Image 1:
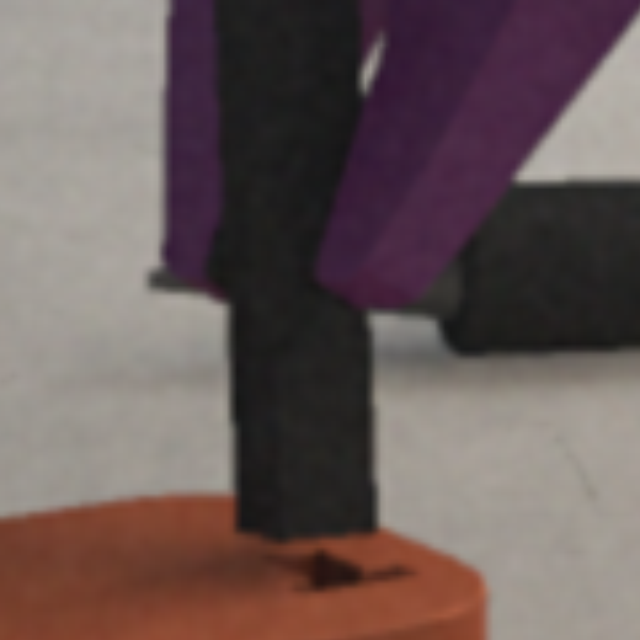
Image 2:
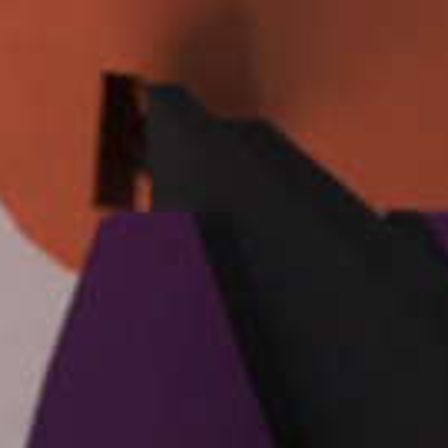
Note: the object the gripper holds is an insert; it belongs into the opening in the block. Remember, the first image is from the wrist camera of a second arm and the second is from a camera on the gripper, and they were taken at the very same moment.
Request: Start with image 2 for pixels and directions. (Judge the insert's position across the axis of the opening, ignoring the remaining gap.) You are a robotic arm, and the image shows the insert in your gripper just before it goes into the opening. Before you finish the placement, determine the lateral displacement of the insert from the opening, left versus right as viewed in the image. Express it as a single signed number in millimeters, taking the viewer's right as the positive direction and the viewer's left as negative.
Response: +3 mm
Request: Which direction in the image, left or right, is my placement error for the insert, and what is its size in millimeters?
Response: Right, 3 mm
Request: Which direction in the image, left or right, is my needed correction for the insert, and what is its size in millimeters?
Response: Left, 3 mm
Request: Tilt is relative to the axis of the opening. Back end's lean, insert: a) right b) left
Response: a
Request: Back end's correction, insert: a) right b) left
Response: b
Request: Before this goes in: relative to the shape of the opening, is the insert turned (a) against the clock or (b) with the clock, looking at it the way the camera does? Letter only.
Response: a
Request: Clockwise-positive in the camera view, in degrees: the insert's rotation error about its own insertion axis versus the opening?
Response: -7°
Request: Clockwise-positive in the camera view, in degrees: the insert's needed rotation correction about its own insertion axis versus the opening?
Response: 7°
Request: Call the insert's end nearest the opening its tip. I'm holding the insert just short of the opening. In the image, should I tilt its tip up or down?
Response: Down
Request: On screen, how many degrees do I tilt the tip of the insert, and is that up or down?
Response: 5°, down
